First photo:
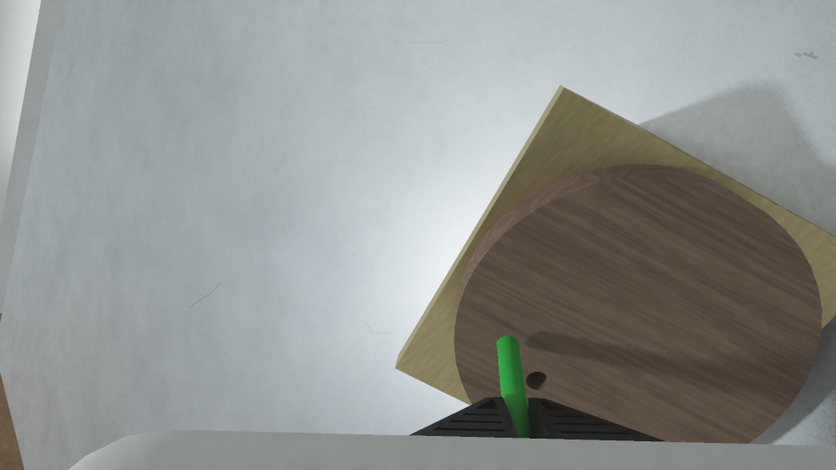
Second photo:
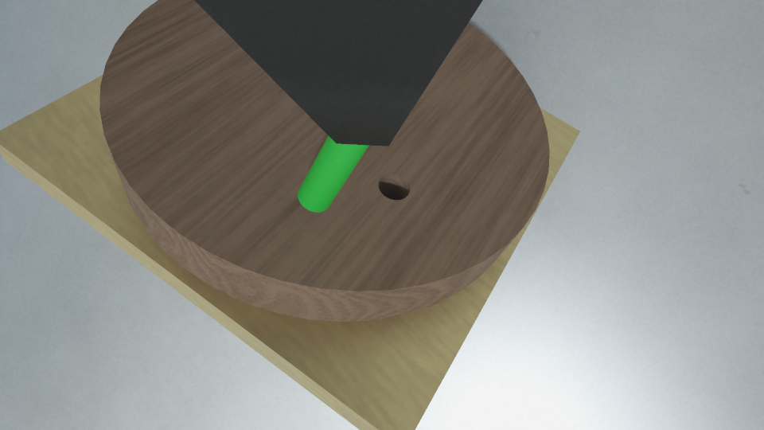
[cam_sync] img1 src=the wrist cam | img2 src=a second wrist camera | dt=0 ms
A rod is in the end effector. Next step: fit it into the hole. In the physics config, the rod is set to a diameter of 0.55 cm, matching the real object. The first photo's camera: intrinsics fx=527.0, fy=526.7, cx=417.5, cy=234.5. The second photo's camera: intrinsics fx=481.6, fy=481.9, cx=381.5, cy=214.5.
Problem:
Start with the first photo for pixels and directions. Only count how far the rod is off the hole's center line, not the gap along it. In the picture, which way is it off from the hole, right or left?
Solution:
left

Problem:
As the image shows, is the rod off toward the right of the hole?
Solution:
No

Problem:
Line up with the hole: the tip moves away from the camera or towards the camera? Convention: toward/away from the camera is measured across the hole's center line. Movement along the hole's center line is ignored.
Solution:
Away

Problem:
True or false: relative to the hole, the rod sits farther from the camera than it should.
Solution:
False

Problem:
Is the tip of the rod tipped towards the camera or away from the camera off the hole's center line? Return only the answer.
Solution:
Towards

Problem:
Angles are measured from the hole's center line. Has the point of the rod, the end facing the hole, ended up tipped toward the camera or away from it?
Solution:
Toward the camera
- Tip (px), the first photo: (507, 343)
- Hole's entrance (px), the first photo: (537, 380)
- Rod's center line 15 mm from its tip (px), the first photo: (513, 392)
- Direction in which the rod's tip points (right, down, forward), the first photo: [0.06, -0.57, 0.82]
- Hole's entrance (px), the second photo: (394, 186)
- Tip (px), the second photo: (314, 197)
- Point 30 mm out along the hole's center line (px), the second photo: (448, 47)
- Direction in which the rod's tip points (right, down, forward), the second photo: [-0.43, 0.53, 0.73]
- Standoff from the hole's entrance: 3.6 mm
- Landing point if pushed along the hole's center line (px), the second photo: (312, 210)
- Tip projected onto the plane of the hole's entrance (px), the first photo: (507, 335)

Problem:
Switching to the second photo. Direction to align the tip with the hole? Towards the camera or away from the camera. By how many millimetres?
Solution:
9.9 mm away

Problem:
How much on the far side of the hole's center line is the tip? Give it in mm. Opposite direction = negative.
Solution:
-9.9
